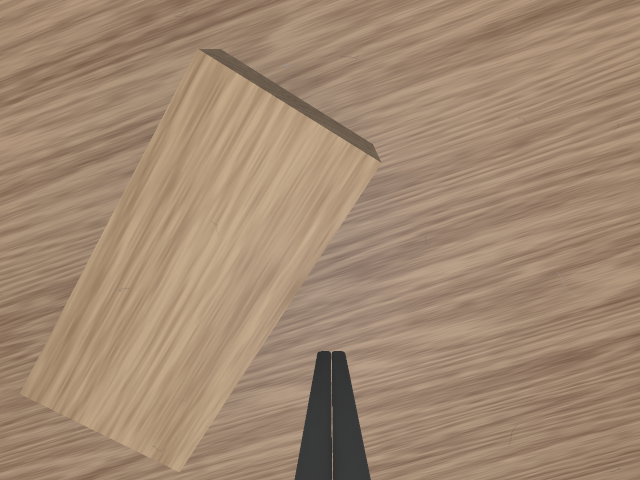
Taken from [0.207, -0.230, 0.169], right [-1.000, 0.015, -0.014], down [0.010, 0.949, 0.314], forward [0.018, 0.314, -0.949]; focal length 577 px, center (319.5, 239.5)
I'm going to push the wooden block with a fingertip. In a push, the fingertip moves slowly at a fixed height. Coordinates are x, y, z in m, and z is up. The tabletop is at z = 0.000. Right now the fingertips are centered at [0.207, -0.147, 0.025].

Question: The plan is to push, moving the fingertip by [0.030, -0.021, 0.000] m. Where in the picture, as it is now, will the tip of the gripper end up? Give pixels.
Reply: [219, 292]

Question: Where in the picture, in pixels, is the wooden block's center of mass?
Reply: [199, 266]

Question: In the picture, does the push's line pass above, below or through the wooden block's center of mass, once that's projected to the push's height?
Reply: Through it

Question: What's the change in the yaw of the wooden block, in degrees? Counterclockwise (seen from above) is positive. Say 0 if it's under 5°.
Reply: 0

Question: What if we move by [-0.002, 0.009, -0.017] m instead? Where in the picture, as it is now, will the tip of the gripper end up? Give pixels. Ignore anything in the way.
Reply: [338, 356]

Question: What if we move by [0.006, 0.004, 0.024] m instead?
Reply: [307, 426]

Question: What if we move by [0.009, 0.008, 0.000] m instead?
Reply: [298, 384]

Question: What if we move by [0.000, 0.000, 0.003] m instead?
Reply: [331, 363]

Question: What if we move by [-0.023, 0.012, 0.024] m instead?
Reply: [423, 452]

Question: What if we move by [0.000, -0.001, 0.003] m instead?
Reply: [331, 360]
